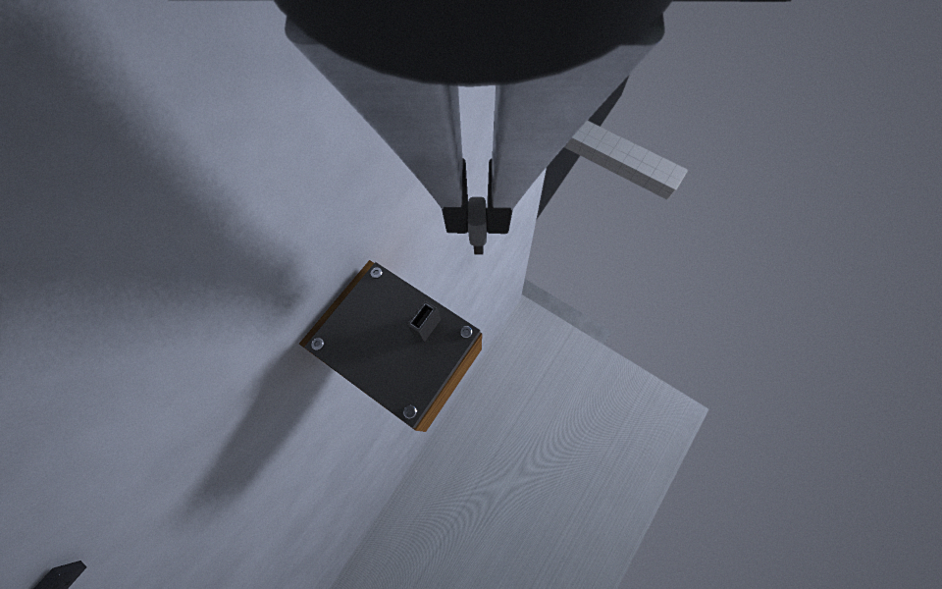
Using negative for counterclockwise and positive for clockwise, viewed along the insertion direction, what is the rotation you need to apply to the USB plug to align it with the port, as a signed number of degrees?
+33.0°
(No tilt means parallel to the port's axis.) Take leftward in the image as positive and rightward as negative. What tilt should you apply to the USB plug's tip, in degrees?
2.0°
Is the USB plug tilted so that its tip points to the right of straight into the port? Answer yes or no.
yes
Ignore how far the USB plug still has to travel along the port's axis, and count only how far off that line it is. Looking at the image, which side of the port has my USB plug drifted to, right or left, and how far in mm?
Right, 34 mm
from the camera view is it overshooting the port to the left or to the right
to the right
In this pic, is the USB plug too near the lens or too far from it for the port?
Too far
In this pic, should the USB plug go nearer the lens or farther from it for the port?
Nearer
